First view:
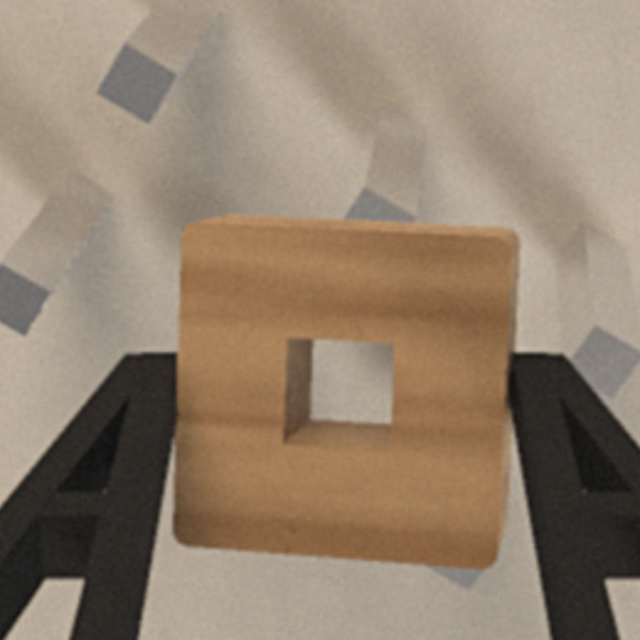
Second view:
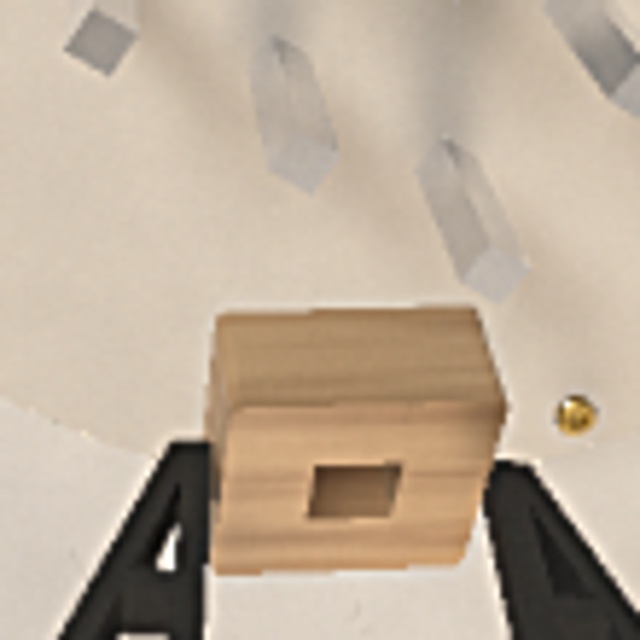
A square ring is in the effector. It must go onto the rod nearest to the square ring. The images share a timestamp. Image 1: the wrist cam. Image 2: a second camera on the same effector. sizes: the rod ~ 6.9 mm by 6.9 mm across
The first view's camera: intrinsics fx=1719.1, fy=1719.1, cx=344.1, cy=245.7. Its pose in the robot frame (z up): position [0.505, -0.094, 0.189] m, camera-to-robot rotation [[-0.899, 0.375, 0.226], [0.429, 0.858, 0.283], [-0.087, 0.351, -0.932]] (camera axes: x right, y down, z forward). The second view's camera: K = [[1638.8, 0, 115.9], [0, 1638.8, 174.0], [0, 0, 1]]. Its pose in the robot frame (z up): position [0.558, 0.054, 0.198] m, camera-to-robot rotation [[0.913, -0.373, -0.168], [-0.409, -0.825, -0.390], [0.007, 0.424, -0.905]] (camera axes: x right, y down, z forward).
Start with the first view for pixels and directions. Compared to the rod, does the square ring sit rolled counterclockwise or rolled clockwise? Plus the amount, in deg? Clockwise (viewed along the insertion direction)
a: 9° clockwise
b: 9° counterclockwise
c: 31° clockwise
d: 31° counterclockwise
d
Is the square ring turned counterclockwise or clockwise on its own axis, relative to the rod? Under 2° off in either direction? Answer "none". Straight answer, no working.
Counterclockwise
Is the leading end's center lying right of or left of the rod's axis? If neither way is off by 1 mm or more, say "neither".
Right
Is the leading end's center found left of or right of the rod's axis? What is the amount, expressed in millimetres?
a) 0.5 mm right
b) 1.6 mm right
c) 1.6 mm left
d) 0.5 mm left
b
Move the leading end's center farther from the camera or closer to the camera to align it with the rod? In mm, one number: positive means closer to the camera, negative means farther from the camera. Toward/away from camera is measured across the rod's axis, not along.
-4.5
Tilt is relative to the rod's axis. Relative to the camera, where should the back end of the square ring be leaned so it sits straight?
Away from the camera
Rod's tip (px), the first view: (374, 225)
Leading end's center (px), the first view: (361, 372)
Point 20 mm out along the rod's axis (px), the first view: (360, 290)
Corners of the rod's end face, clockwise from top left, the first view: (364, 186), (415, 216), (384, 264), (333, 234)
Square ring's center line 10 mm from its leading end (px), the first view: (343, 389)
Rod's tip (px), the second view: (305, 162)
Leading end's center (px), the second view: (331, 394)
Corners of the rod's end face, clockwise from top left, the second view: (298, 129), (342, 155), (311, 195), (268, 170)
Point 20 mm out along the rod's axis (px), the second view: (323, 232)
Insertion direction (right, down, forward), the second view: [-0.01, -0.42, 0.91]
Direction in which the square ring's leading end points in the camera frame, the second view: [-0.07, -0.66, 0.74]
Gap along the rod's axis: 49.0 mm
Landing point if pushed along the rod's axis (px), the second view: (284, 191)
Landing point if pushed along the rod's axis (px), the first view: (395, 191)
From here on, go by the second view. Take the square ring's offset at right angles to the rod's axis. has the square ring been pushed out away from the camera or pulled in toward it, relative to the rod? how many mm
pushed out away from the camera, 3.3 mm
